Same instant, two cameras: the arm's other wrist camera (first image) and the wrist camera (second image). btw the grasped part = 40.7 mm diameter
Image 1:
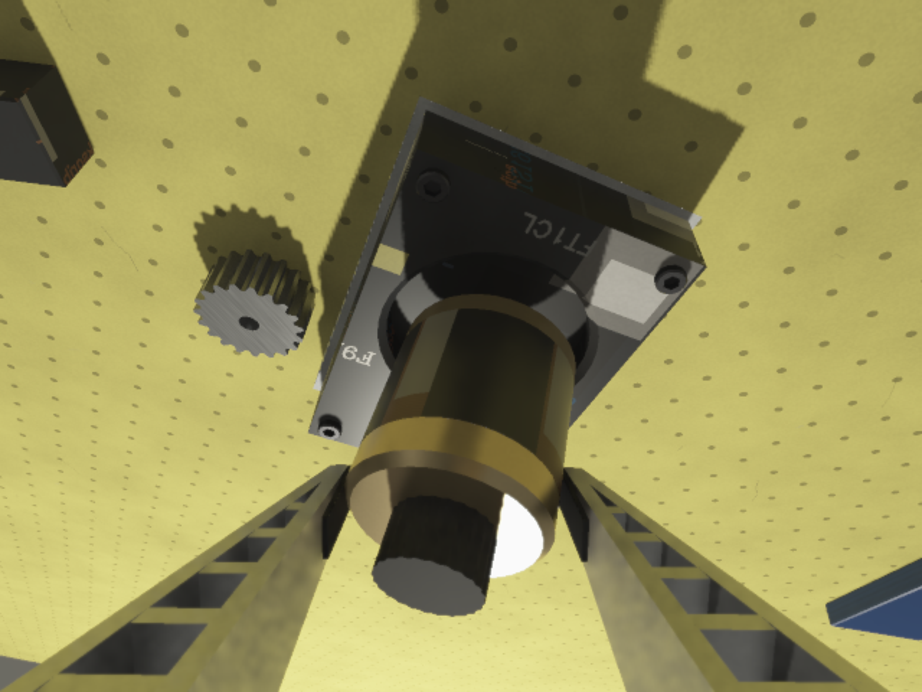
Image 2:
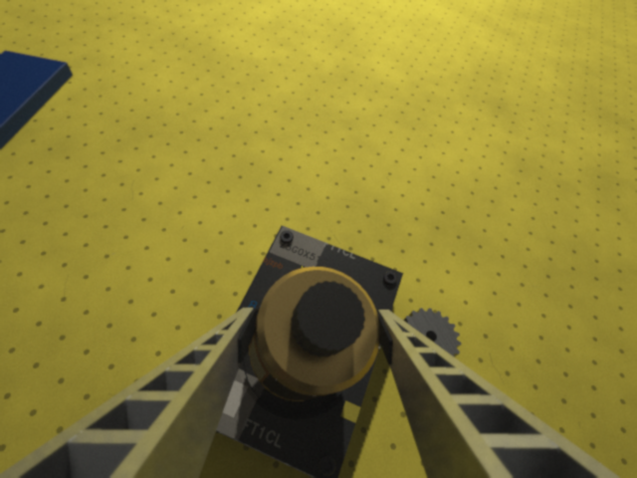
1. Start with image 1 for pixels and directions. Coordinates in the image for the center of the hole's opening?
x=487, y=343
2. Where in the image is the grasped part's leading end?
x=490, y=356
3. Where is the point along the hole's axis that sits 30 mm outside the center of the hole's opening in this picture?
x=483, y=441
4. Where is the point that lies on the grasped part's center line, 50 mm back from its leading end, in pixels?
x=439, y=544
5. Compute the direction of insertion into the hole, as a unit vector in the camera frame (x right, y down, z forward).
[0.05, -0.68, 0.73]
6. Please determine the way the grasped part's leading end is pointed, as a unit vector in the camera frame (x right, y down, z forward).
[0.22, -0.67, 0.71]
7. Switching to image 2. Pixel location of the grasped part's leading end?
x=297, y=349
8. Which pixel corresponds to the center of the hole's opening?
x=299, y=351
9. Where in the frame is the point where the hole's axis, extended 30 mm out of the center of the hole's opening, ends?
x=300, y=338
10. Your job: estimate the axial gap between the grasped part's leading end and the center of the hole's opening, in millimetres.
4.3 mm
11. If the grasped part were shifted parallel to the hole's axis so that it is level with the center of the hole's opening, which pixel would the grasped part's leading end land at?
x=297, y=351
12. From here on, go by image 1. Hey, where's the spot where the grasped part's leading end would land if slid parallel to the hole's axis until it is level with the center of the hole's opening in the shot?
x=490, y=344
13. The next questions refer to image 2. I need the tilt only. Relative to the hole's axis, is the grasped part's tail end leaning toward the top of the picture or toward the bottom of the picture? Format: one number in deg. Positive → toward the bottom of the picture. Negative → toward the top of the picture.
-1
